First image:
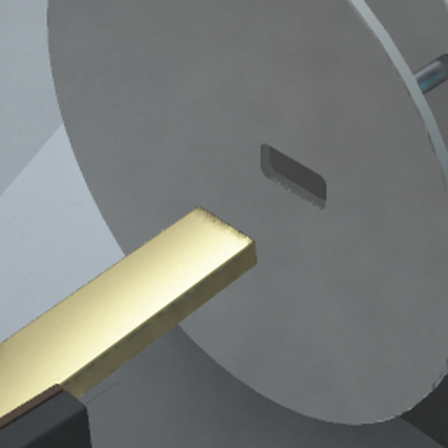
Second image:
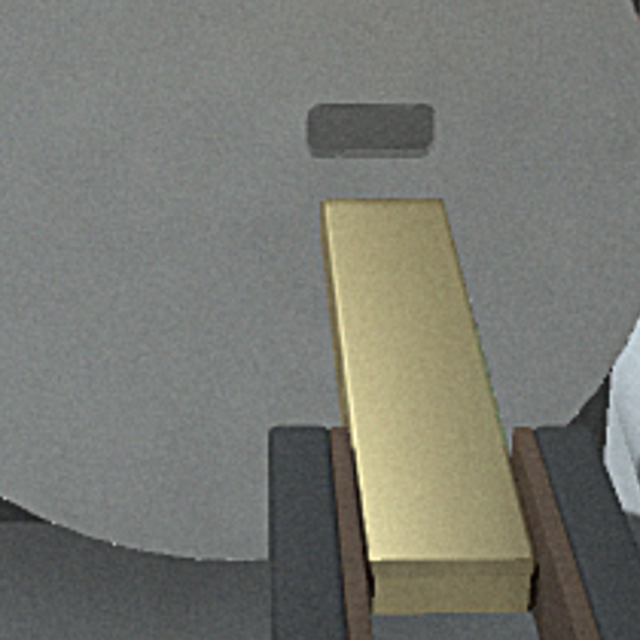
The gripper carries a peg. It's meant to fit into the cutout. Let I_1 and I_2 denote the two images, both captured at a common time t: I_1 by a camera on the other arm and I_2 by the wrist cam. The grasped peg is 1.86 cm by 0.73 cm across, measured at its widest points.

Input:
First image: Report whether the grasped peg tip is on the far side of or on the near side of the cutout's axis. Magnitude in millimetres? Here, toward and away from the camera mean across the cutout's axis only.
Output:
3.5 mm to the far side
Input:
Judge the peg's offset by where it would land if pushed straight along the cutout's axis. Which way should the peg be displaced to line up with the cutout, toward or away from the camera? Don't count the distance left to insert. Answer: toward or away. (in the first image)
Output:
toward
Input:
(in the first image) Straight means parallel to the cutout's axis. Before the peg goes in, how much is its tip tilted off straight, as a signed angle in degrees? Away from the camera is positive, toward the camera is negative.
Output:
-2°
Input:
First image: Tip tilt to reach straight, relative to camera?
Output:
2° away from the camera.
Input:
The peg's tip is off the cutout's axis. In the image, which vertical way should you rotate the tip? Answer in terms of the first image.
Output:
Down
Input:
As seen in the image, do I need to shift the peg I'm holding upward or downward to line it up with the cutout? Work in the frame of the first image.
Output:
upward
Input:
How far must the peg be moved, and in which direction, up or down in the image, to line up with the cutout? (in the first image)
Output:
3.2 mm up
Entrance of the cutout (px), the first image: [292, 176]
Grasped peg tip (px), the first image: [230, 232]
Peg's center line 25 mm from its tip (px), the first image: [147, 292]
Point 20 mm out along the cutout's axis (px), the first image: [230, 215]
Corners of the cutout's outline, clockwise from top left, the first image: [260, 140], [326, 178], [325, 213], [260, 174]
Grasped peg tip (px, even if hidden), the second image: [380, 215]
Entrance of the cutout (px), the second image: [371, 131]
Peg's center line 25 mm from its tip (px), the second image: [398, 310]
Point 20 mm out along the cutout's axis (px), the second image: [381, 186]
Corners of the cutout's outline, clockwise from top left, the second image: [307, 104], [436, 103], [434, 157], [306, 158]
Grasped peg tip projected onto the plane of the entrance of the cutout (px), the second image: [370, 157]
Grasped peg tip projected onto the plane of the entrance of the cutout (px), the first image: [292, 193]
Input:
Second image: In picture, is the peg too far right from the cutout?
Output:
No
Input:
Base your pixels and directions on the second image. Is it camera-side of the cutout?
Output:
No.
